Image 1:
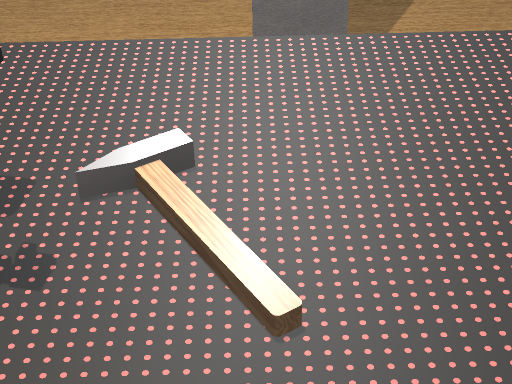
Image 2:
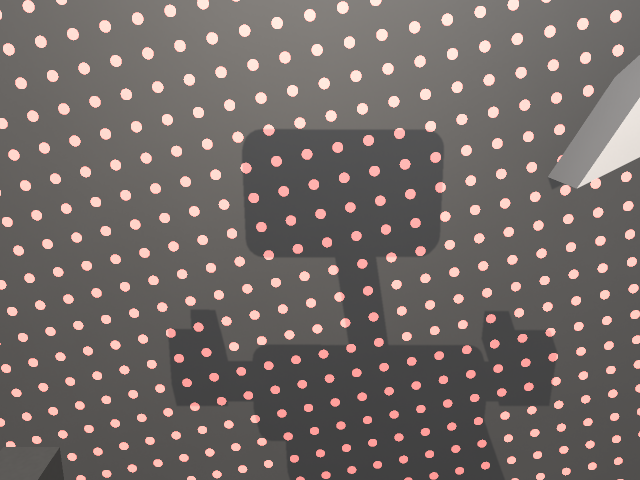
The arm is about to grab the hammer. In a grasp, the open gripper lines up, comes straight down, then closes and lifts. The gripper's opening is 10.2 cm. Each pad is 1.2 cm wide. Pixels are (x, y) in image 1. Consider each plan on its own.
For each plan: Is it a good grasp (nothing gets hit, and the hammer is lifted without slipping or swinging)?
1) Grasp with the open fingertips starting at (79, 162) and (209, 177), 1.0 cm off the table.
Yes
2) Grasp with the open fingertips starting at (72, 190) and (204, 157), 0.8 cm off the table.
Yes
